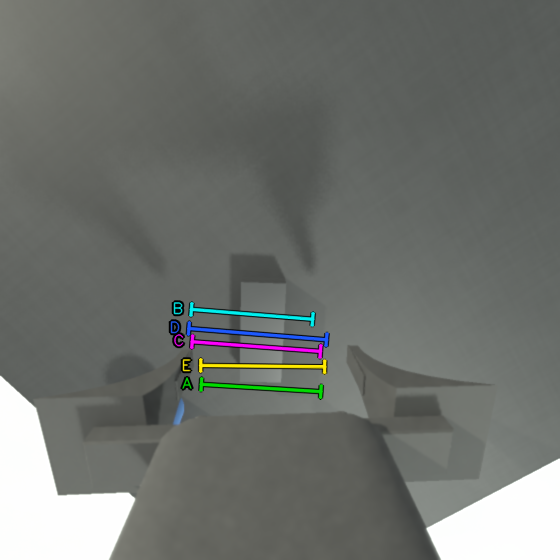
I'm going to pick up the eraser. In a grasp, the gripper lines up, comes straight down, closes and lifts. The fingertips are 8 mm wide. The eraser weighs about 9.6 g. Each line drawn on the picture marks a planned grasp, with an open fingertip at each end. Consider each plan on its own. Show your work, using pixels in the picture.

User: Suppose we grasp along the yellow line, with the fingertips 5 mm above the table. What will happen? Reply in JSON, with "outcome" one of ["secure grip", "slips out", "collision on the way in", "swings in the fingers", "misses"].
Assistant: Open fingertips: (200, 365) and (324, 366)
Way in: clear.
The fingers overlap it by 7 mm from their tips.
Width at the pads: 20 mm
Once gripped, the pads press on it head-on.
Weight: about 9.6 g
Center of mass: (262, 329), 21 mm horizontally from the middle of where it's gripped
The pads can hold that.
Answer: {"outcome": "secure grip"}

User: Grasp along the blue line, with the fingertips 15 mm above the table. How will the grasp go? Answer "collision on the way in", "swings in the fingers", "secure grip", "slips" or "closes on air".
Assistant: Open fingertips: (188, 328) and (326, 339)
Way in: clear.
Between the pads: nothing. They close 4 mm short of it.
Answer: closes on air

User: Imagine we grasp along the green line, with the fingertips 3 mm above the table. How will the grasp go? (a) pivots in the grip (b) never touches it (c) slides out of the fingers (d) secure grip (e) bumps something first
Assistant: Open fingertips: (201, 384) and (320, 391)
Way in: clear.
Between the pads: nothing. They close 5 mm to the side of it.
Answer: b
